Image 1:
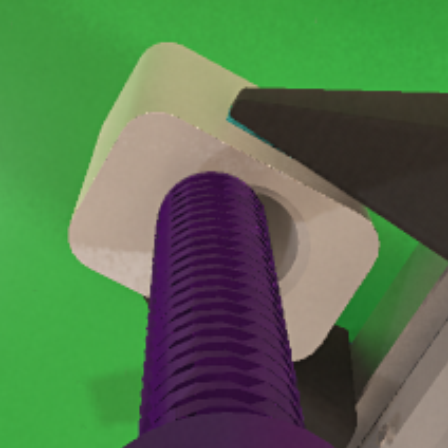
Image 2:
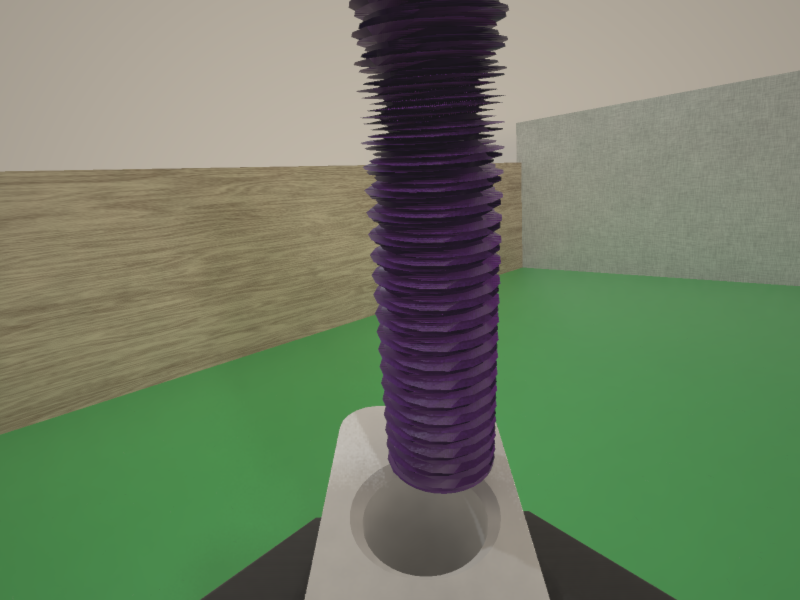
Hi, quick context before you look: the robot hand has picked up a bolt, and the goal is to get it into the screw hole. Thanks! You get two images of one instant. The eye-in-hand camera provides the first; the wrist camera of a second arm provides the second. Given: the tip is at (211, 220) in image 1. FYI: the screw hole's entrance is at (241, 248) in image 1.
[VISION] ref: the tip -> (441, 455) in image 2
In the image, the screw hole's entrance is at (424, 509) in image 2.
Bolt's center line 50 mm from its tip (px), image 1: (219, 380)
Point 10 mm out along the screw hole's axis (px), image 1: (244, 272)
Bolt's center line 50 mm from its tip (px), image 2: (433, 178)
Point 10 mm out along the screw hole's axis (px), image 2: (422, 462)
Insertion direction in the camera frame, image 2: [0.05, 0.93, 0.37]
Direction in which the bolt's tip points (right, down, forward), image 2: [0.06, 0.92, 0.39]
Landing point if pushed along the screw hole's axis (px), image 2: (441, 471)
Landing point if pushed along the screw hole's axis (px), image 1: (211, 211)

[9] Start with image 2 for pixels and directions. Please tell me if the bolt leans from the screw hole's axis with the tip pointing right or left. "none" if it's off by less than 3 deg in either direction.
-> none

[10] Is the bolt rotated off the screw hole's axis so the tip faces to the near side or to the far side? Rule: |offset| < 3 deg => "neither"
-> neither

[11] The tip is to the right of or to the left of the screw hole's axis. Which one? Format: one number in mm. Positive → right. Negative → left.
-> 3.3

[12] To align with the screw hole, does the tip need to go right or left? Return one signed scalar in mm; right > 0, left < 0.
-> -3.3

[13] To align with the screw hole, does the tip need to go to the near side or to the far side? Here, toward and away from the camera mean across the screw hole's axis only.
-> Near side

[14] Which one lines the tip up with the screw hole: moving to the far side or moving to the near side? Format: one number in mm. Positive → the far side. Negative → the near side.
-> -8.7

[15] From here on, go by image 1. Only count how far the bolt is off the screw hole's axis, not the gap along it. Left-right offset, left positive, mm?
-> 5.3 mm

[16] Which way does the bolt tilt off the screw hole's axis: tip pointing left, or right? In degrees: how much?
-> Left, 1 deg
